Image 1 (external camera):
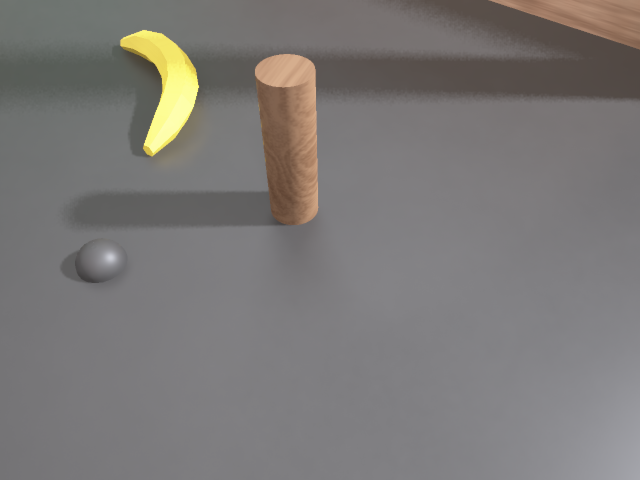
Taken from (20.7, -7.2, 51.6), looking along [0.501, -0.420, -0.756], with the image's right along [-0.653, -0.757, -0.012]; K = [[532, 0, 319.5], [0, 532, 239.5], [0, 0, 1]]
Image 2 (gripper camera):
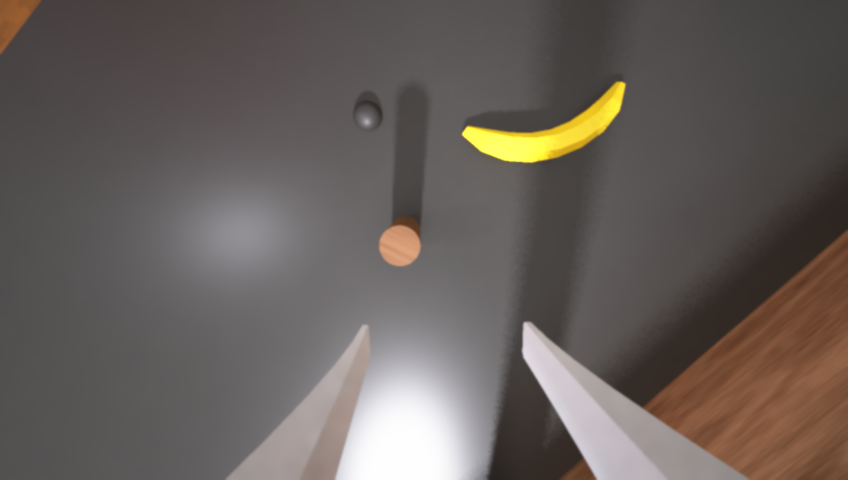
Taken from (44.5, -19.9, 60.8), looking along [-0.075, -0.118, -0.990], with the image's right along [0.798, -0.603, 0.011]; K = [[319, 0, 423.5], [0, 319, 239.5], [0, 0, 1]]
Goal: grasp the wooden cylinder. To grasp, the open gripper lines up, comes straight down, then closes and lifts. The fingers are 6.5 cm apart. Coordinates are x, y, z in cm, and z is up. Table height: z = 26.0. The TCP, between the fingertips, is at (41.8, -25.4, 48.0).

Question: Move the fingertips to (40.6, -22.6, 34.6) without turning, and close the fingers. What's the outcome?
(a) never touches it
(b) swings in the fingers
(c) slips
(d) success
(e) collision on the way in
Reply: d

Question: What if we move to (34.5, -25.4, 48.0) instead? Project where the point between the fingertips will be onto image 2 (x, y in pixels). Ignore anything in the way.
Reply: (313, 434)

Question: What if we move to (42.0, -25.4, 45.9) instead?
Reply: (447, 317)
